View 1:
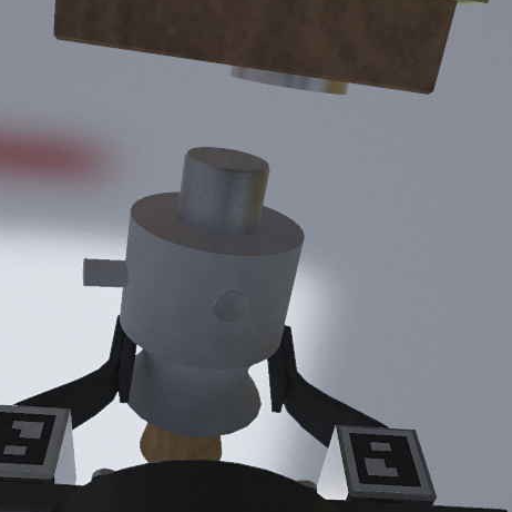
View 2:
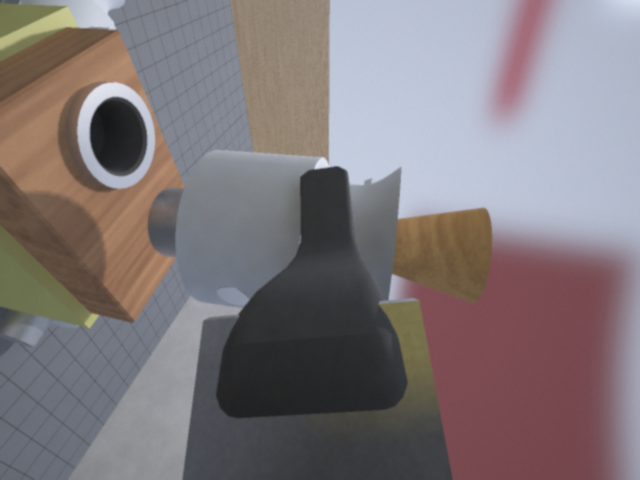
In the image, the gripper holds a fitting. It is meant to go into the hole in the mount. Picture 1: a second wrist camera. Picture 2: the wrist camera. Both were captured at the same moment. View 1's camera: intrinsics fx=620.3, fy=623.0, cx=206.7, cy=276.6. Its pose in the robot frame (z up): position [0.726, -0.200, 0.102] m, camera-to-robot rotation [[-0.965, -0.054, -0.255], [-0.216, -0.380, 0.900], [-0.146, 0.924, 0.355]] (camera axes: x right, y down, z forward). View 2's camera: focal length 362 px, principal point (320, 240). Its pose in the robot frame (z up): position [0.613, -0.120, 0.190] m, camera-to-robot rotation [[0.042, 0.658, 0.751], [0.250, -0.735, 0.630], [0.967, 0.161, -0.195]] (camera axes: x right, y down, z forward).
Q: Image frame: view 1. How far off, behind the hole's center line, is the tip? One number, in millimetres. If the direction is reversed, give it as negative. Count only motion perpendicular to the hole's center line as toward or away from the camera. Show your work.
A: View 1: tip at (228, 158), hole at (288, 84)
View 2: tip at (168, 221), hole at (121, 137)
Let g be the gap along the axis, d the offset away from view 1's camera, and s the offset to the right in view 1
s ≈ -11.2 mm
In view 1 it looks 18.1 mm out along the axis: 1.0 g - 0.05 d = 18.1
In view 2 it looks 22.0 mm across the axis (down is positive): -0.83 d - 0.56 s = 22.0
Solving: g = 17.2 mm, d = -18.9 mm
Final answer: -18.9
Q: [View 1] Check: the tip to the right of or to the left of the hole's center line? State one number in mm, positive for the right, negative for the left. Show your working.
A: Tip at (228, 158), hole at (288, 84)
Gap along the axis ≈ 17.2 mm
Pushed straight in, it lands at (240, 81)
Its miss has a component of 47.4 px to the left
Scale that way ≈ 4.24 px/mm
Offset = 47.4 / 4.24 = 11.2 mm
Final answer: -11.2
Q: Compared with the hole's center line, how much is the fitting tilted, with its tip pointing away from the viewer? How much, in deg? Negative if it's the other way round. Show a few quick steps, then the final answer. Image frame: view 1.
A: Tip at (228, 158)
50 mm back along its center line: (197, 343)
If it were straight, that would be at (197, 349)
The difference has a component of 5.5 px away from the viewer
At about 1.76 px/mm, that's 5.5 / 1.76 = 3.1 mm
Its rear end leans asin(3.1 / 50) = 4° that way, so its tip points toward the viewer
Final answer: -4
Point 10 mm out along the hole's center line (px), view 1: (280, 125)
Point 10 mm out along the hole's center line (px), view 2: (151, 141)
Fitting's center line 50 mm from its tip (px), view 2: (339, 240)
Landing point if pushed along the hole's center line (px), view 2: (117, 213)
